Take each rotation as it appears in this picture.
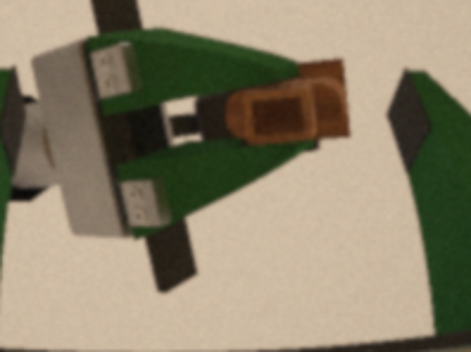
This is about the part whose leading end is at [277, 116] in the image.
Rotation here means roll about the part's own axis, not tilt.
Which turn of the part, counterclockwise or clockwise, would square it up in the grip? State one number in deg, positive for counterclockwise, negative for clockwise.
6

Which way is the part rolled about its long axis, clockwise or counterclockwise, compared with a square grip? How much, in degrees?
6° clockwise
